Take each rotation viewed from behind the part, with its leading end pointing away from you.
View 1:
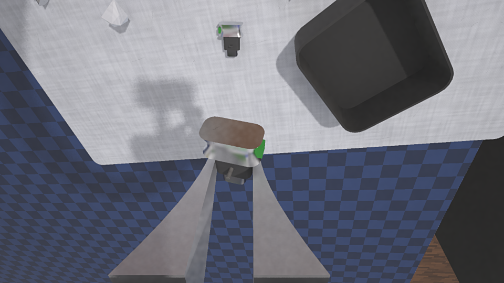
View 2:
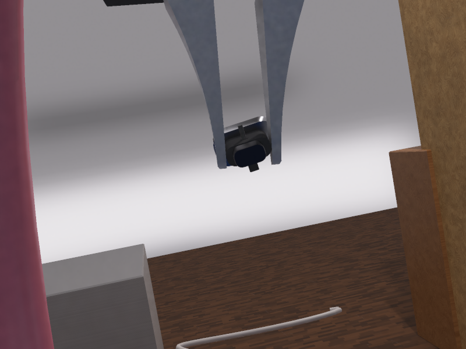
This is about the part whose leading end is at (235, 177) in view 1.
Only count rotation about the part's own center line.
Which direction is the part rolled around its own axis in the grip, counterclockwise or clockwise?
Clockwise

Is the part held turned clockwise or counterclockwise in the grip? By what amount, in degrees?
14 degrees clockwise
